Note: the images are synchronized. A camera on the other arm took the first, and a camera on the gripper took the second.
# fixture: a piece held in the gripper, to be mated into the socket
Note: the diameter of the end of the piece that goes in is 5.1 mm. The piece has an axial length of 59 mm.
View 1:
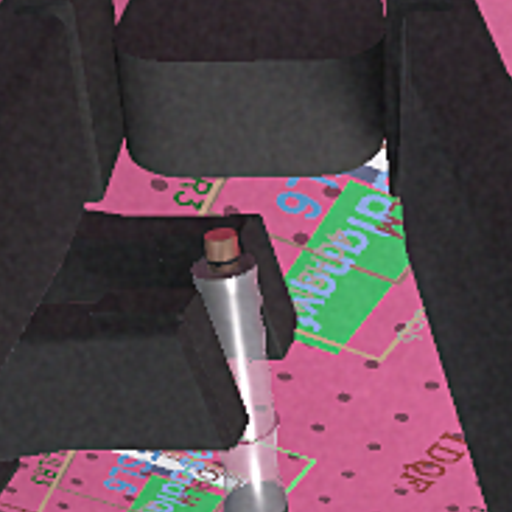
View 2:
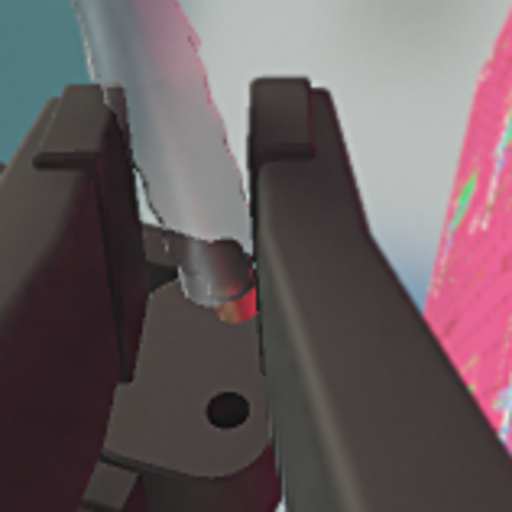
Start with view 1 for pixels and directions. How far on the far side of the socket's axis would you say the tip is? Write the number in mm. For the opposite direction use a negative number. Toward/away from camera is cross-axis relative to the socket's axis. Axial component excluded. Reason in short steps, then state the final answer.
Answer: View 1: tip at (220, 234), socket at (223, 103)
View 2: tip at (239, 308), socket at (227, 410)
Let g be the gap along the axis, d the offset away from view 1's camera, and s the offset to the right in view 1
s ≈ -2.0 mm
In view 1 it looks 19.9 mm out along the axis: 0.87 g - 0.5 d = 19.9
In view 2 it looks 2.8 mm across the axis (right is positive): 0.81 d + 0.59 s = 2.8
Solving: g = 25.7 mm, d = 4.9 mm
Answer: +4.9
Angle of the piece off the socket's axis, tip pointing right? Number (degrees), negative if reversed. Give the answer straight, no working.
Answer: -3
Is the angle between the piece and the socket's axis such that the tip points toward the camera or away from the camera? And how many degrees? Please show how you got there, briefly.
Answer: Tip at (220, 234)
30 mm back along its center line: (243, 410)
If it were straight, that would be at (232, 379)
The difference has a component of 37.2 px toward the camera
At about 4.72 px/mm, that's 37.2 / 4.72 = 7.9 mm
Its tail end leans asin(7.9 / 30) = 15° that way, so its tip points away from the camera
Answer: away, 15 degrees
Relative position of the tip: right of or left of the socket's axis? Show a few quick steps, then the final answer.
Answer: Tip at (220, 234), socket at (223, 103)
Gap along the axis ≈ 25.7 mm
Pushed straight in, it lands at (207, 87)
Its miss has a component of 14.3 px left
Scale that way ≈ 7.27 px/mm
Offset = 14.3 / 7.27 = 2.0 mm
Answer: left
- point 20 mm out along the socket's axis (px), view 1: (232, 222)
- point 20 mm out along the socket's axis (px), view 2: (214, 313)
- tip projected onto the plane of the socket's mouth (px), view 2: (254, 435)
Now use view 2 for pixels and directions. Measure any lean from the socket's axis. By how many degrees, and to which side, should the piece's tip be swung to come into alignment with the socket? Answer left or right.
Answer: 11 degrees, left
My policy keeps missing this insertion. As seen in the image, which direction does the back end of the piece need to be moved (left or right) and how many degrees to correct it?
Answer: Right, 11 degrees
